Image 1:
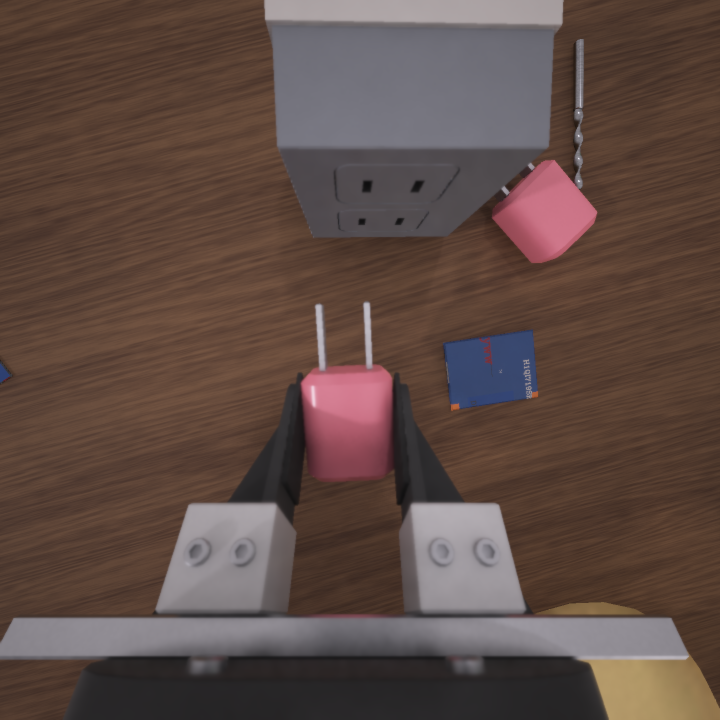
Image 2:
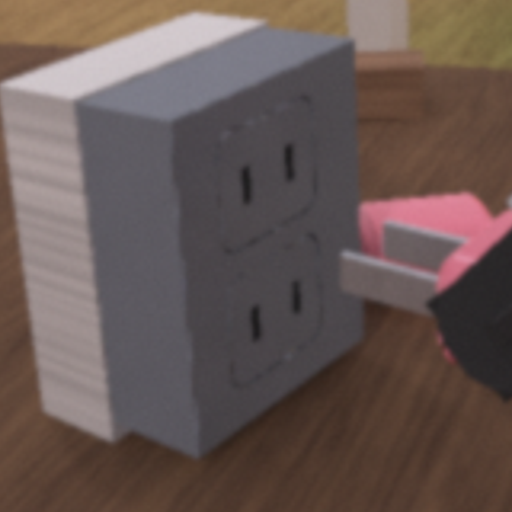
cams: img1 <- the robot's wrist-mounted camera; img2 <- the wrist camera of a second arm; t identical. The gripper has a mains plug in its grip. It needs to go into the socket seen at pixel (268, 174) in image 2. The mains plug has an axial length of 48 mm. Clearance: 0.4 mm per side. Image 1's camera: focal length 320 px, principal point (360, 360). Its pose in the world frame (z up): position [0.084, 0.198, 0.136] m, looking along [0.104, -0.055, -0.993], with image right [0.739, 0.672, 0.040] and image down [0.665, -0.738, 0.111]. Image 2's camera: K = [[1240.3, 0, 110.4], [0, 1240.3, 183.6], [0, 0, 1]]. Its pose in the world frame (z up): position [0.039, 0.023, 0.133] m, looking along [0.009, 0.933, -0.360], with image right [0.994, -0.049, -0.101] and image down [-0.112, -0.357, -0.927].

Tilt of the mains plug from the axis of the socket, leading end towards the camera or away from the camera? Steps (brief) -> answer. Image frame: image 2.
Leading end at (363, 254)
10 mm back along its center line: (419, 268)
If it were straight, that would be at (418, 268)
The difference has a component of 1.1 px away from the camera
At about 3.12 px/mm, that's 1.1 / 3.12 = 0.4 mm
Its tail end leans asin(0.4 / 10) = 2° that way, so its leading end points towards the camera
So: Towards

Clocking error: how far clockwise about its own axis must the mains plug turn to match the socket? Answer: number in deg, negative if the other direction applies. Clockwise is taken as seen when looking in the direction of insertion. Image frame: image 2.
+2

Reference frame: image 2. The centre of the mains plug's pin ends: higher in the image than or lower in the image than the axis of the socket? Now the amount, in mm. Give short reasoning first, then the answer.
Leading end at (363, 254), socket at (268, 174)
Gap along the axis ≈ 28.5 mm
Pushed straight in, it lands at (224, 218)
Its miss has a component of 53.1 px down in the image
Scale that way ≈ 5.62 px/mm
Offset = 53.1 / 5.62 = 9.4 mm
So: Lower, 9.4 mm

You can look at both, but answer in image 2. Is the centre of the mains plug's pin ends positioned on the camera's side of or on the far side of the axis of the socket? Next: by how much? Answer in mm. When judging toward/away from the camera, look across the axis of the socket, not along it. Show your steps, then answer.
Image 2: leading end at (363, 254), socket at (268, 174)
Image 1: leading end at (343, 303), socket at (392, 186)
Let g be the gap along the axis, d the offset away from image 2's camera, and s the offset downward in image 2
s ≈ 9.4 mm
In image 2 it looks 17.4 mm out along the axis: 0.82 g + 0.58 d - 0.01 s = 17.4
In image 1 it looks -13.5 mm across the axis (right is positive): 0.81 d - 0.59 s = -13.5
Solving: g = 28.3 mm, d = -9.8 mm
So: Camera's side, 9.8 mm

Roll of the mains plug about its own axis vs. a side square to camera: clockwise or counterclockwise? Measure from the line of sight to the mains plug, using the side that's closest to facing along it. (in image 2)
Counterclockwise
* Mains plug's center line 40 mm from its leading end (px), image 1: (350, 443)
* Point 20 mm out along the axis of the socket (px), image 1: (392, 268)
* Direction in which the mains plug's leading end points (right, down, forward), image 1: [-0.05, -0.99, -0.13]
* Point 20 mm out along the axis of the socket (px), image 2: (362, 195)
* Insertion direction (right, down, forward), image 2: [-0.72, -0.18, 0.67]
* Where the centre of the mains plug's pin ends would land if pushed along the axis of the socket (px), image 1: (340, 193)

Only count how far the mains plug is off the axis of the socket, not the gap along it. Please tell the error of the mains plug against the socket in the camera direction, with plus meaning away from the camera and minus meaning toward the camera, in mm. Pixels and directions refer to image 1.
+2.9 mm

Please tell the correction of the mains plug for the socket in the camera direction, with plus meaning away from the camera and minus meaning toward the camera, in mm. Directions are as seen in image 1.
-2.9 mm
